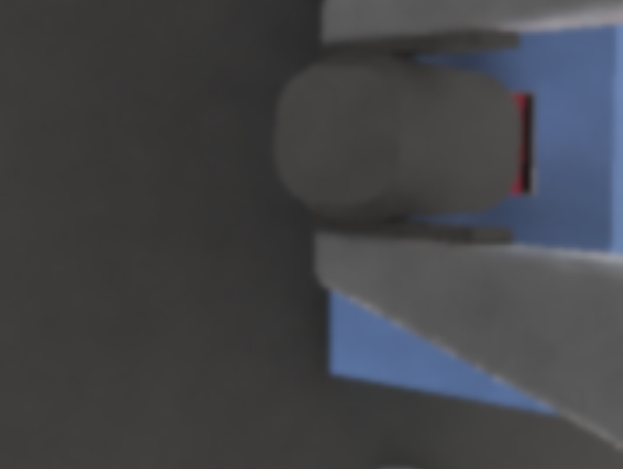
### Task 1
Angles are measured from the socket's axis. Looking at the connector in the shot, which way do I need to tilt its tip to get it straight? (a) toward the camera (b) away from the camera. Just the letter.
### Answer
a
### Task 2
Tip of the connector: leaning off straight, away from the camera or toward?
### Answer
Away
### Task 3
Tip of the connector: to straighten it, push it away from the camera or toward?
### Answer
Toward
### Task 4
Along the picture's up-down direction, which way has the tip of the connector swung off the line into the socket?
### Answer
Downward
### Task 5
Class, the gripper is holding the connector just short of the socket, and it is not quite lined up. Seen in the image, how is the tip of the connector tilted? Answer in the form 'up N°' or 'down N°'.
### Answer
down 5°
